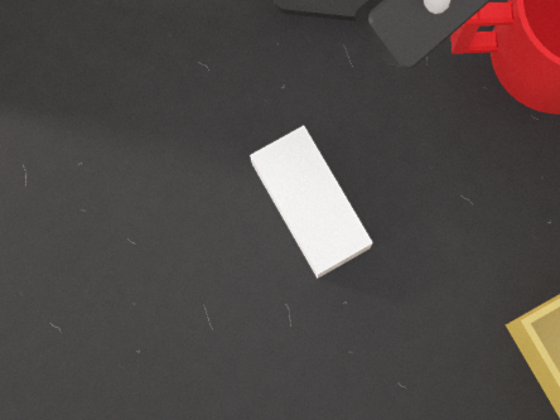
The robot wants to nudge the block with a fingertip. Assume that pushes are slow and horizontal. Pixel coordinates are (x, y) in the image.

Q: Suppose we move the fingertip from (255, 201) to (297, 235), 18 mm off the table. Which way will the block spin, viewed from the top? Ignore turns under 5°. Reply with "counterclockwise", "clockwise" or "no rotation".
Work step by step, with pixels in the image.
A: In the image, it goes mostly right.
The center of mass is at (310, 202).
The push's line passes below the center of mass.
Pushing right, below the center of mass, turns it counterclockwise.
Answer: counterclockwise
